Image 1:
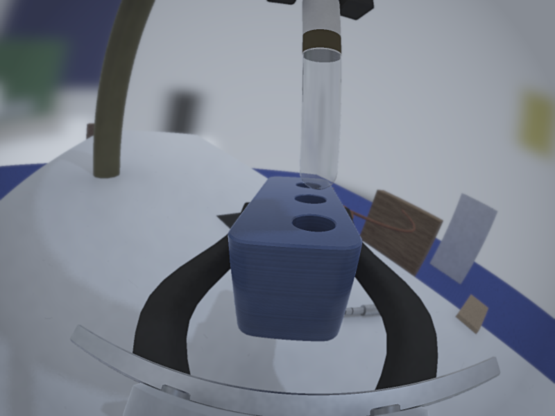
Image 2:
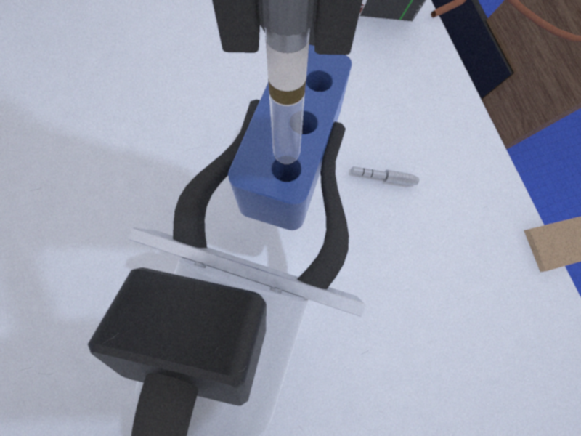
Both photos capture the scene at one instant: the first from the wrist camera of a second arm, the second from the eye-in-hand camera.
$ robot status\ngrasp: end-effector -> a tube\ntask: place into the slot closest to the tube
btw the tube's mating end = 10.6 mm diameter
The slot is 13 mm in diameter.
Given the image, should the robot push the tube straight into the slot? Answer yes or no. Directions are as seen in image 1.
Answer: Yes. It's lined up and straight, so push it straight in.

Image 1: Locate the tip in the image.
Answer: [317, 189]

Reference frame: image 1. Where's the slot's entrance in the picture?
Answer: [313, 222]

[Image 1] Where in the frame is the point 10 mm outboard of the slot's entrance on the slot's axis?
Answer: [316, 189]

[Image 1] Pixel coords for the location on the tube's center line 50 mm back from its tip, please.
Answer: [321, 19]

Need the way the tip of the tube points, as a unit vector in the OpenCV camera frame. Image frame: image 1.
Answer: [-0.02, 0.95, 0.32]

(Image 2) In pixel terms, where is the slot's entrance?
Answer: [286, 168]

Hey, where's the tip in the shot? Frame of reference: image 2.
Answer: [286, 157]

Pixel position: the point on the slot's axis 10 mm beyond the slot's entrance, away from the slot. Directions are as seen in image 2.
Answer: [286, 156]

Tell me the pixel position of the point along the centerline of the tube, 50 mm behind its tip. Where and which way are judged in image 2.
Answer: [287, 57]

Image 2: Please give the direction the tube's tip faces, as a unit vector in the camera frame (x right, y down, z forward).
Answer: [-0.02, 0.34, 0.94]

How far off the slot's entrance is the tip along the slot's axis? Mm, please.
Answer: 10.2 mm

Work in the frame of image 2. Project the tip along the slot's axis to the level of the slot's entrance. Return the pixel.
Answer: [286, 169]

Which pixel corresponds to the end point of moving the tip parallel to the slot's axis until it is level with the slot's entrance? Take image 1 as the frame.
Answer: [314, 222]

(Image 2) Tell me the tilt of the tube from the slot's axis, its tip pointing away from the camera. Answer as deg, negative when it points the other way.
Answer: 0
